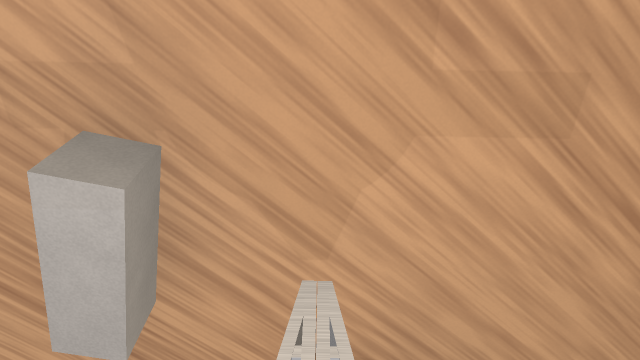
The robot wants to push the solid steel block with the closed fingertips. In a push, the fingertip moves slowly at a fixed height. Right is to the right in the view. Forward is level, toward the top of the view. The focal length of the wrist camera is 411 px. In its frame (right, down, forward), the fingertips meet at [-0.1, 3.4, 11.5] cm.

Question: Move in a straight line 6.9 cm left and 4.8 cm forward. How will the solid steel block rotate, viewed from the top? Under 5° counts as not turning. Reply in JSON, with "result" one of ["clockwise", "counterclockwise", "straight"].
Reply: {"result": "counterclockwise"}

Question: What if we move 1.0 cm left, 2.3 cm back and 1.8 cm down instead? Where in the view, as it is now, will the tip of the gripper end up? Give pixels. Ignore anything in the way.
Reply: [288, 313]

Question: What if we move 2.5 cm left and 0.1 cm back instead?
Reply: [229, 305]

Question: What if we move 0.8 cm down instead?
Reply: [316, 283]

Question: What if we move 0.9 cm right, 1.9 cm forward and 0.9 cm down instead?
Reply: [350, 228]

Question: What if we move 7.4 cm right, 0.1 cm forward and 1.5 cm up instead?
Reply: [616, 344]

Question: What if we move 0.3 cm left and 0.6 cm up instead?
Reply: [305, 320]
